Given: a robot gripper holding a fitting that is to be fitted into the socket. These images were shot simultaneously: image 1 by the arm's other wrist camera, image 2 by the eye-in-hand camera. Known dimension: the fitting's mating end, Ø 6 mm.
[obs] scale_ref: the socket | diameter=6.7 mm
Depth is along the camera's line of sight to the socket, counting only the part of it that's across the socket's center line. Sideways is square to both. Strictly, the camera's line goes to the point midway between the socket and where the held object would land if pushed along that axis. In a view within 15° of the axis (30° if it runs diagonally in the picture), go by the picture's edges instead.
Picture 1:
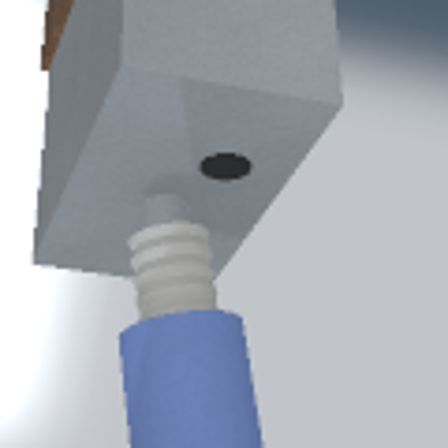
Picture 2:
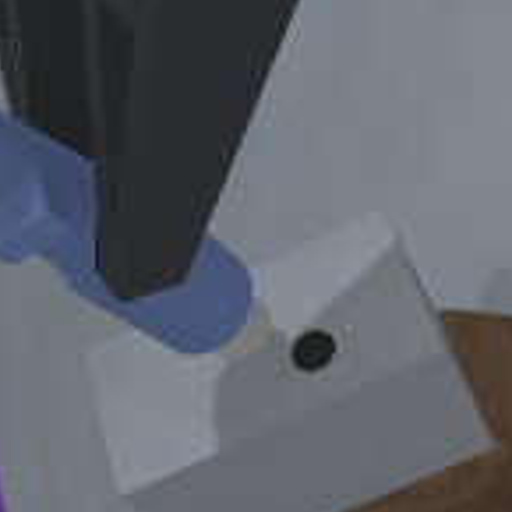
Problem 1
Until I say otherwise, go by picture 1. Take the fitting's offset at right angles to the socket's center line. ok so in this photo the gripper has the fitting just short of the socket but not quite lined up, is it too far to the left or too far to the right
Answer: too far to the left

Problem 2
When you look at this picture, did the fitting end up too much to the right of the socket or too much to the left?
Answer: left

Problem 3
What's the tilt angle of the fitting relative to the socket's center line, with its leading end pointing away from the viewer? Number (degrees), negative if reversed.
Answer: -7

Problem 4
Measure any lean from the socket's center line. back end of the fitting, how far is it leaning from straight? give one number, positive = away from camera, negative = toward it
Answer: +7°

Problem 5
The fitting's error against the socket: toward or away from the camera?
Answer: Away

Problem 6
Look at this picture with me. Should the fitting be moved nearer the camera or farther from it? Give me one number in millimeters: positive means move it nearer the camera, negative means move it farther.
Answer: +5.5 mm

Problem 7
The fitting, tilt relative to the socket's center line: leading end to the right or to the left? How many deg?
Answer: 8° left

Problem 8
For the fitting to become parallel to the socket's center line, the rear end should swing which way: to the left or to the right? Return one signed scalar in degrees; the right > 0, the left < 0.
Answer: -8
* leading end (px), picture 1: [163, 200]
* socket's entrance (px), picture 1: [225, 167]
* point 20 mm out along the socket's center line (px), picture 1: [227, 319]
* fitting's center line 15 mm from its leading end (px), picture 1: [179, 316]
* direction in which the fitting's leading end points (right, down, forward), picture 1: [-0.14, -0.85, 0.51]
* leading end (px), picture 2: [250, 335]
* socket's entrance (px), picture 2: [313, 351]
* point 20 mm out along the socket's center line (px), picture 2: [260, 280]
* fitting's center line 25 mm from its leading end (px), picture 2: [171, 280]
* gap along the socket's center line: 1.7 mm
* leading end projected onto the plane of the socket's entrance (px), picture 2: [255, 340]
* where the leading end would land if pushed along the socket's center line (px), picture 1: [163, 188]

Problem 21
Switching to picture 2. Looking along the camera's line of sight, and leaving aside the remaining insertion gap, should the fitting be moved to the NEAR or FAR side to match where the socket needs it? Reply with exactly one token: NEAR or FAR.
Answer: NEAR

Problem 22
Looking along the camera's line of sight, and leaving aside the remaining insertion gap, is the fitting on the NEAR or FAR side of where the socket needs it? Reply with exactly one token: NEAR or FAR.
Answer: FAR
